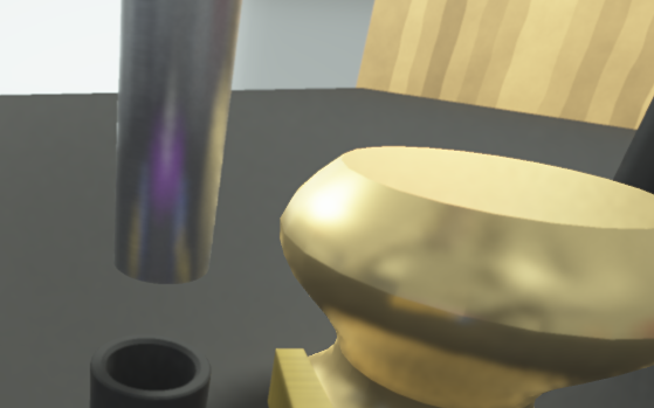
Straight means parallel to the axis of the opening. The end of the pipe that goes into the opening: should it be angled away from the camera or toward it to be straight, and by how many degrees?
Toward the camera, 3.1°
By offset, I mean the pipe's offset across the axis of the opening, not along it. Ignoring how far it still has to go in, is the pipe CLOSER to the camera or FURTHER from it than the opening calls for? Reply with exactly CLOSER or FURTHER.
FURTHER
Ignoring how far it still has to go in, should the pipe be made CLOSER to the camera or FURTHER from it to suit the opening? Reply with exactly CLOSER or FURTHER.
CLOSER
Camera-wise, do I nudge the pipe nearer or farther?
nearer
